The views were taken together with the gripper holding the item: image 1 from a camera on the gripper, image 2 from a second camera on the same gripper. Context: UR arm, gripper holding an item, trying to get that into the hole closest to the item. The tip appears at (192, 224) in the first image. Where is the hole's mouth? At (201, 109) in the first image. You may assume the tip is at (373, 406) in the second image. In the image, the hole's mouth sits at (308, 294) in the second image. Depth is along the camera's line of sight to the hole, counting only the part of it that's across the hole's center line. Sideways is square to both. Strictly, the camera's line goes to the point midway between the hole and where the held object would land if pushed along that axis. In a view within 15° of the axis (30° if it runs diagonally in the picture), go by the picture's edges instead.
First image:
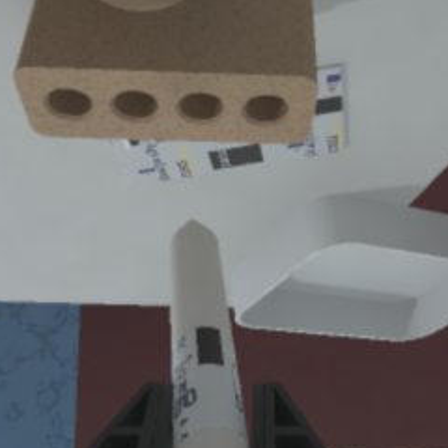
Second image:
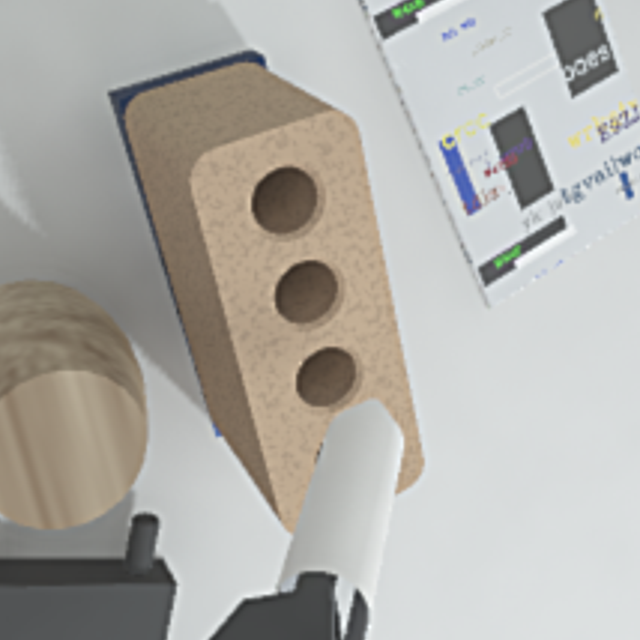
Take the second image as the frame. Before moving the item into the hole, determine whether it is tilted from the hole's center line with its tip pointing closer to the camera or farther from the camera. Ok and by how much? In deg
Farther, 22°
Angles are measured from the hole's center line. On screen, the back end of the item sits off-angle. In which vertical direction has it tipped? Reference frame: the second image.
Down
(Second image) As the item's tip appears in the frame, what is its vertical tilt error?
Tip tilted up
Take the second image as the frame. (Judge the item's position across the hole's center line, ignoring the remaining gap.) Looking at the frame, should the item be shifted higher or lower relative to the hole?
Higher
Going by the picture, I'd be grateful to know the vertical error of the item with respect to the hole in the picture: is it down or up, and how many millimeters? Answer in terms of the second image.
Down, 6.3 mm
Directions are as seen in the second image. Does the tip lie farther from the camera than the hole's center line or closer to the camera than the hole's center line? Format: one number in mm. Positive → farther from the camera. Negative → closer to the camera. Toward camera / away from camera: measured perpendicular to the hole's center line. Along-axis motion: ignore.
-3.3
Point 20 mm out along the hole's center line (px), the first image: (198, 160)
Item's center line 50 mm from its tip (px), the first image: (202, 342)
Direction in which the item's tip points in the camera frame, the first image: [-0.13, -0.37, 0.92]
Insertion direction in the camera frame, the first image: [0.00, -0.80, 0.59]
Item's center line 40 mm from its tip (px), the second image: (336, 549)
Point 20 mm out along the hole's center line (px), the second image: (348, 332)
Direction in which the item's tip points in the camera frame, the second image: [0.11, -0.34, 0.93]
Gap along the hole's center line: 45.9 mm
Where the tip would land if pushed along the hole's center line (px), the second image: (277, 306)
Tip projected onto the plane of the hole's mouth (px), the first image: (200, 95)
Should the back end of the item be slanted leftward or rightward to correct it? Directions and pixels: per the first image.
It should be slanted leftward.
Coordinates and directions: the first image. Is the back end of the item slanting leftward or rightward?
It slants rightward.
